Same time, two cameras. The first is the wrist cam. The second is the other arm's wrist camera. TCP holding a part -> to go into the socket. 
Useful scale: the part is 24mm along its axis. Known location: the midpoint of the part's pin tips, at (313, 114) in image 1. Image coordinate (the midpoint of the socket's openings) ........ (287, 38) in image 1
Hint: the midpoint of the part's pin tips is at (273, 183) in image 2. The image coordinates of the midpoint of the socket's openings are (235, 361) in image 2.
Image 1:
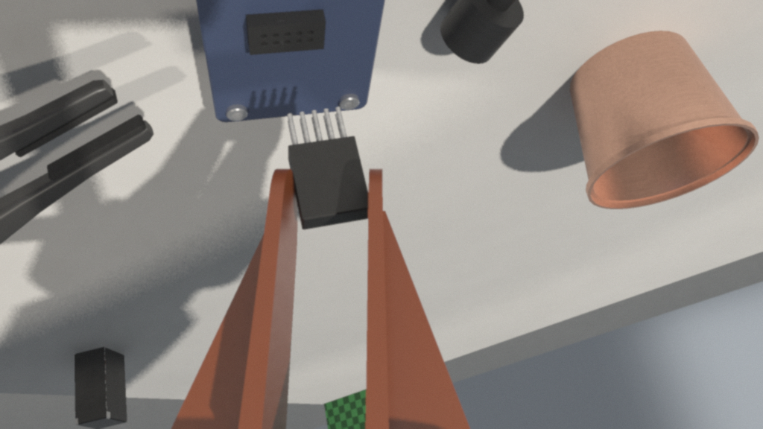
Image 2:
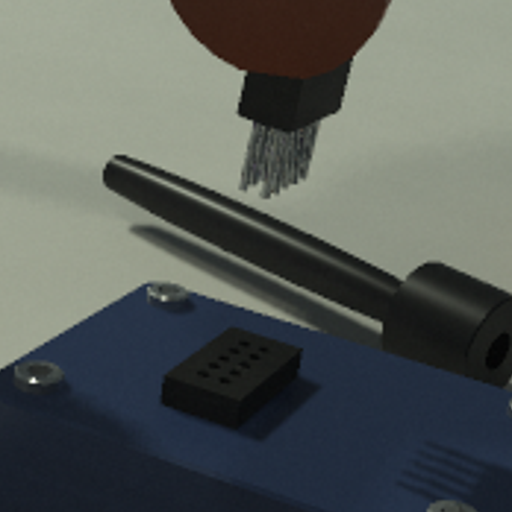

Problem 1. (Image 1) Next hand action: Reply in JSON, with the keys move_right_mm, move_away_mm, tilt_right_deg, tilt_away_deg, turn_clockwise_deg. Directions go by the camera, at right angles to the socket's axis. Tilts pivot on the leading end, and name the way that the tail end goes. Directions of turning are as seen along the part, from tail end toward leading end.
{"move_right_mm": -2.7, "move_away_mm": -0.6, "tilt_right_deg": -2, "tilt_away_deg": -5, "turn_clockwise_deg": 1}
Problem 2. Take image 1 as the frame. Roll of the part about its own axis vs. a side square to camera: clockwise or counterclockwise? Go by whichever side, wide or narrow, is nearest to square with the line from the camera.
clockwise
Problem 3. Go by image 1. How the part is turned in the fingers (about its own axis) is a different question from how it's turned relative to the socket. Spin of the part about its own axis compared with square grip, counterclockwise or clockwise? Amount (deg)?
7° clockwise
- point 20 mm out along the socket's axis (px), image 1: (300, 113)
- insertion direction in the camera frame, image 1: [-0.20, -0.89, 0.41]
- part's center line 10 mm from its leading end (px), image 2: (294, 92)
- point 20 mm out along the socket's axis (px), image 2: (259, 191)
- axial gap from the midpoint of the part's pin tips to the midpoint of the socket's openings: 0.0203 m
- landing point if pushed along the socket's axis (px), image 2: (248, 354)
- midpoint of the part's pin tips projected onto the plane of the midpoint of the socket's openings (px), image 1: (299, 38)
